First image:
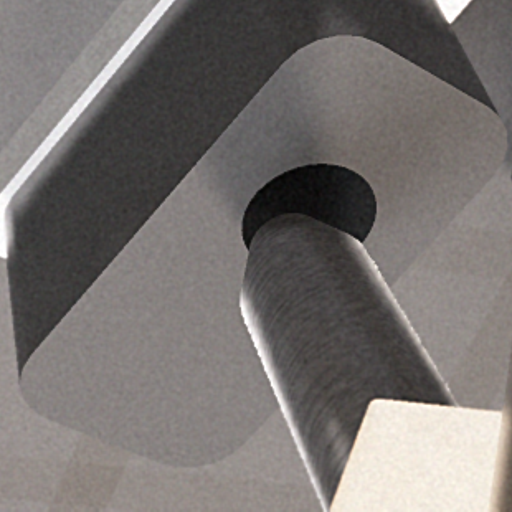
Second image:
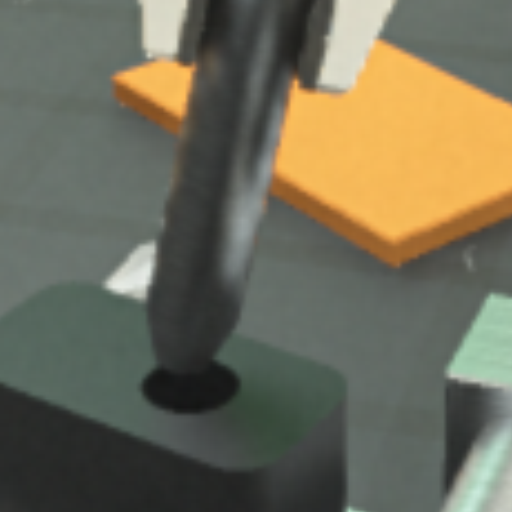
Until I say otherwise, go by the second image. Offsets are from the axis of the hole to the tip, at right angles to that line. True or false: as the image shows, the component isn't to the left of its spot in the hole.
False
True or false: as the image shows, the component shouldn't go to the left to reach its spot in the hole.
True
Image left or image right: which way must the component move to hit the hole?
Image right
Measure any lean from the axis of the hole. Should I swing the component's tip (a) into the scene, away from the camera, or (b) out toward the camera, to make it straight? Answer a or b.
b
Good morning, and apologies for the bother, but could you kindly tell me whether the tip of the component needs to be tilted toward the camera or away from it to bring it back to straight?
Toward
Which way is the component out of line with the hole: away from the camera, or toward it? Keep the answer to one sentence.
It is out of line away from the camera.
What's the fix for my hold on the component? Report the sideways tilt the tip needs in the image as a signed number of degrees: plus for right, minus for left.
12°
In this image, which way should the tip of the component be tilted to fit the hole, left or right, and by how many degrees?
Right, 12 degrees
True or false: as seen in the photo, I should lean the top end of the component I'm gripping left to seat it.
True
